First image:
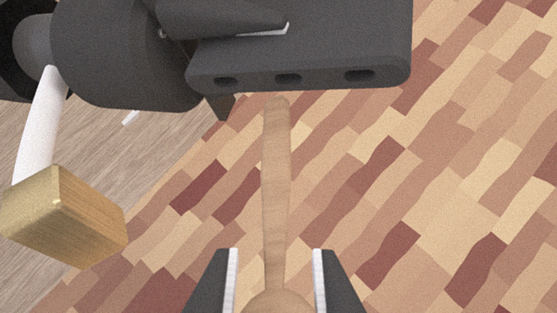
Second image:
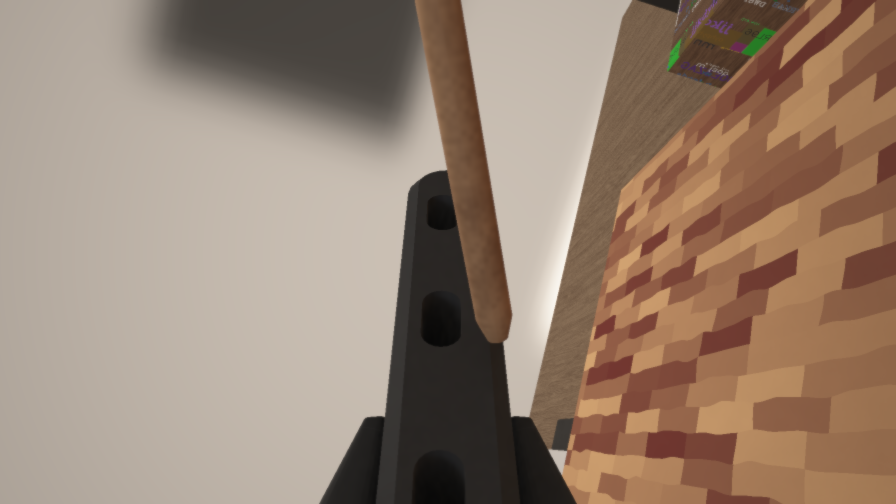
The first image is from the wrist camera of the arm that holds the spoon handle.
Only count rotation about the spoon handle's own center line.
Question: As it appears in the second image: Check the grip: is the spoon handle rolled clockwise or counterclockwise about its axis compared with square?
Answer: counterclockwise

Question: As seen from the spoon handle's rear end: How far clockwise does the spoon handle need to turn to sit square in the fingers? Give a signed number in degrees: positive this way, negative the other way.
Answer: 17

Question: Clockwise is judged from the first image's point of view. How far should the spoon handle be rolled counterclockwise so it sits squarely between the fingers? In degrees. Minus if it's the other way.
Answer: -17

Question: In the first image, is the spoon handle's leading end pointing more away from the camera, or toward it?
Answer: away
